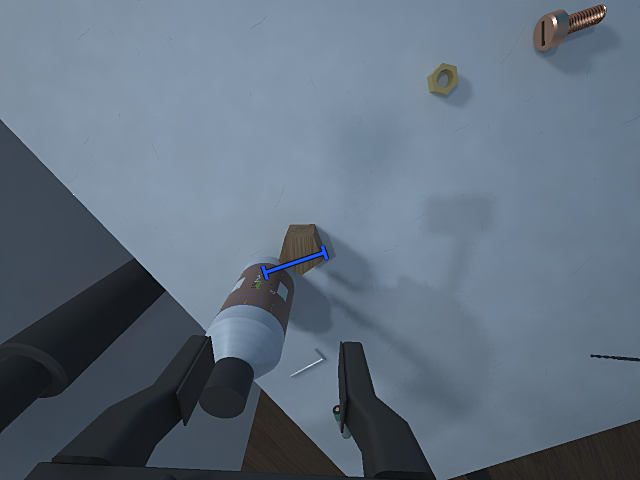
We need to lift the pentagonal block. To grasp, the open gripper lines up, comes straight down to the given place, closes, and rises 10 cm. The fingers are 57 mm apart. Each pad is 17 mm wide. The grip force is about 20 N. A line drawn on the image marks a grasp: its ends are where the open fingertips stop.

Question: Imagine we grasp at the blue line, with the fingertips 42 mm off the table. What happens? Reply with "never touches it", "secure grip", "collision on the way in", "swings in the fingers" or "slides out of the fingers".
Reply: collision on the way in
